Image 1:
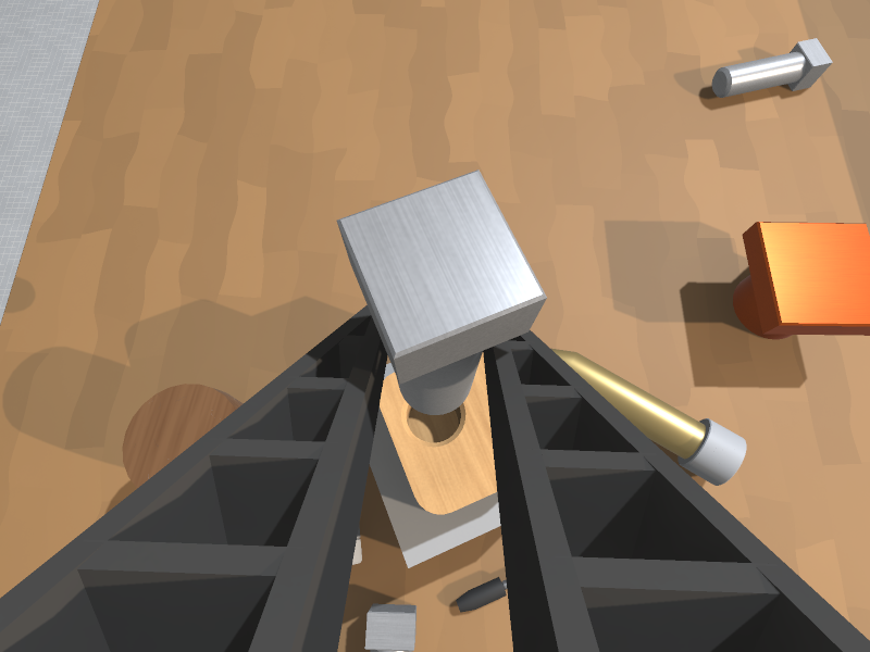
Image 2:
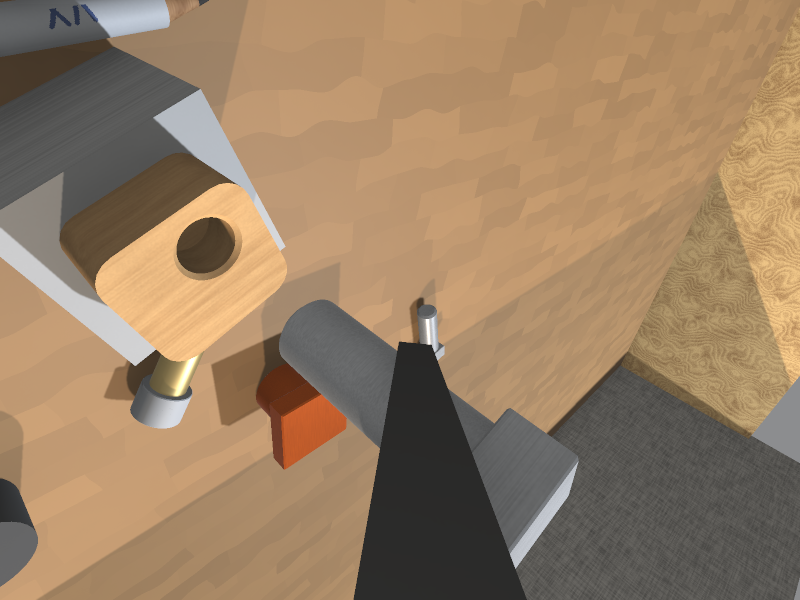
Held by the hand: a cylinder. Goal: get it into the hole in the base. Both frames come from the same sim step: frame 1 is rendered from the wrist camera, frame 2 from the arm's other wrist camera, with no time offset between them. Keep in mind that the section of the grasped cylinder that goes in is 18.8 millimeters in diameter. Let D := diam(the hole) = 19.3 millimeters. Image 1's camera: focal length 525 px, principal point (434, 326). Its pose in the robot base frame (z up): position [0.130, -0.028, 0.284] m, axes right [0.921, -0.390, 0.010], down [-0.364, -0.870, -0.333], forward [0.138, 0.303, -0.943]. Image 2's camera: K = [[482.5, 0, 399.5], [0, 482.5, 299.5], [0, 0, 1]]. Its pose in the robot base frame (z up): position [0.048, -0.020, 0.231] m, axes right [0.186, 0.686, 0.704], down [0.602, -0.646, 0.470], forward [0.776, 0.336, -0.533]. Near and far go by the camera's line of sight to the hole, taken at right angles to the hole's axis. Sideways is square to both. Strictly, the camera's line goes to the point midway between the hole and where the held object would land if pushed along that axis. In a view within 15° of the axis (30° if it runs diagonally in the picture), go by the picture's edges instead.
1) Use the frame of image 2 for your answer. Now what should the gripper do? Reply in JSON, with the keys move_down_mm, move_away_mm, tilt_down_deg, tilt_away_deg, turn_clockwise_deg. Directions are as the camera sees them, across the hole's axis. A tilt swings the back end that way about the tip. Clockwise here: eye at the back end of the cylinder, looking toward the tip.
{"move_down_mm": 0.1, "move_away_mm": -0.1, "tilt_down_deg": 0, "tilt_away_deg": 0, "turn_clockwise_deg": 0}
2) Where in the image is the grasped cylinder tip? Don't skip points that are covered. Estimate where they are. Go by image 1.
(434, 380)
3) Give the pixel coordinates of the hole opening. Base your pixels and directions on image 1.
(433, 414)
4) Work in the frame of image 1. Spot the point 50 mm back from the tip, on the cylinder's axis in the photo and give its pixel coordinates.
(437, 310)
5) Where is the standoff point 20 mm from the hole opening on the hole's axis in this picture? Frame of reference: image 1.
(434, 403)
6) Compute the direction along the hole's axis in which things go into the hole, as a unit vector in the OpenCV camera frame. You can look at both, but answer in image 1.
[-0.01, 0.33, 0.94]
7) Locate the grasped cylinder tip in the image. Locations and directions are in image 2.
(305, 328)
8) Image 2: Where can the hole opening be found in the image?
(209, 248)
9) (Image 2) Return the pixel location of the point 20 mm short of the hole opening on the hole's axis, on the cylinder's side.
(243, 276)
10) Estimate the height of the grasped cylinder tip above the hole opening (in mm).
50 mm
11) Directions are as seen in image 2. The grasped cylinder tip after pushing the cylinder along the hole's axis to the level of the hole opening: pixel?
(209, 248)
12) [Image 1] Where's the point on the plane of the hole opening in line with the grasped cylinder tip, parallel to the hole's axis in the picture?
(433, 413)
